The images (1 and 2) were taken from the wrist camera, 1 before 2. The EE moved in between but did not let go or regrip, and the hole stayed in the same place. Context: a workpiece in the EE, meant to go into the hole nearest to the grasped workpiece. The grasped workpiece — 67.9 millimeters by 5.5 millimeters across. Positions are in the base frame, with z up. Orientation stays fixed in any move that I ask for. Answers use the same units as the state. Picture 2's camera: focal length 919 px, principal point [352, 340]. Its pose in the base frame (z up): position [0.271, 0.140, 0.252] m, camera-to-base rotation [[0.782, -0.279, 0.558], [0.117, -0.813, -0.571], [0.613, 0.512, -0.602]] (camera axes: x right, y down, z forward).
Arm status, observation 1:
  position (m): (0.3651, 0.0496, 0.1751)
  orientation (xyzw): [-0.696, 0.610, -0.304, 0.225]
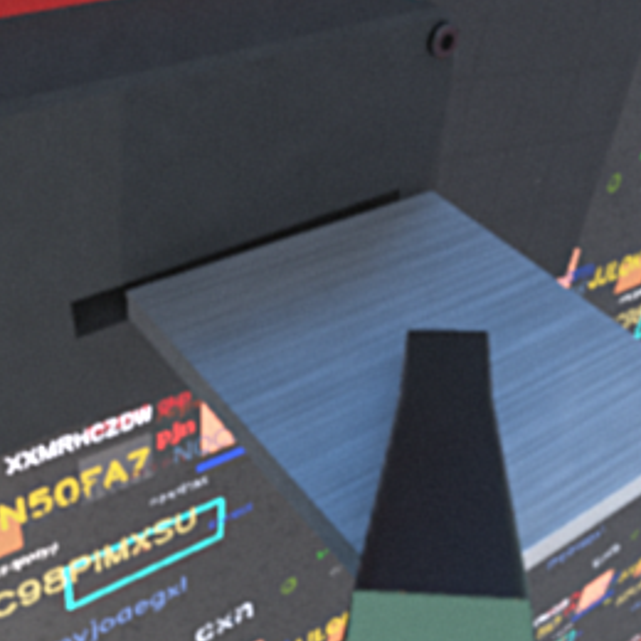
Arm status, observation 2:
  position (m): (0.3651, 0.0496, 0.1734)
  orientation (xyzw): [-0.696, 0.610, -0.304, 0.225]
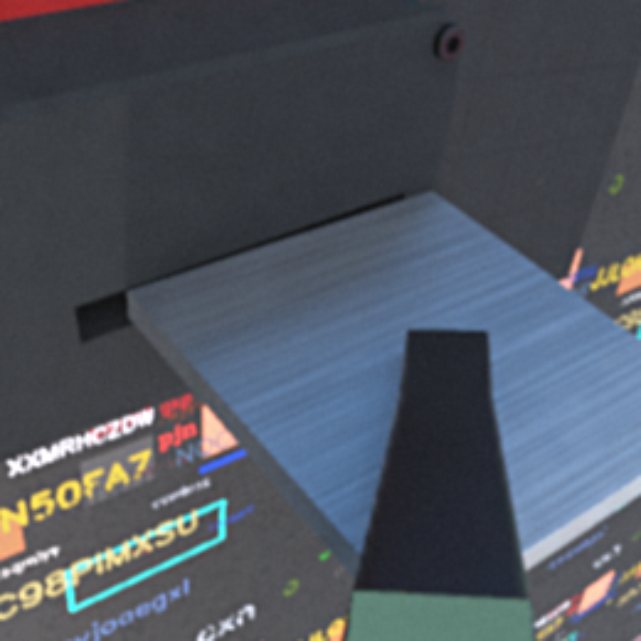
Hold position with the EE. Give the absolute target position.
(0.3651, 0.0496, 0.1734)
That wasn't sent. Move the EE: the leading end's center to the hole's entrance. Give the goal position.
(0.3573, 0.0486, 0.1731)
